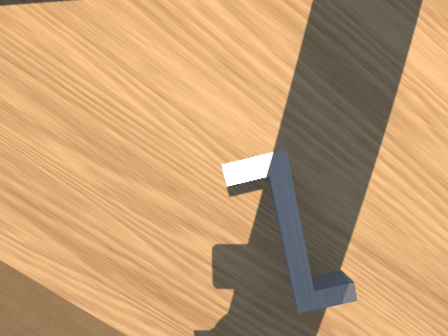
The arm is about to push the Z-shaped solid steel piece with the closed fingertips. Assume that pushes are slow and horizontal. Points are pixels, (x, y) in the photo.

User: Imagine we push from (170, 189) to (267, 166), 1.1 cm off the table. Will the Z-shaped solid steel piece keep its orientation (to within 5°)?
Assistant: No.

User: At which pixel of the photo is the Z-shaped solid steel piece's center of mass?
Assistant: (290, 232)

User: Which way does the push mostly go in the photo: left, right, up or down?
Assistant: right
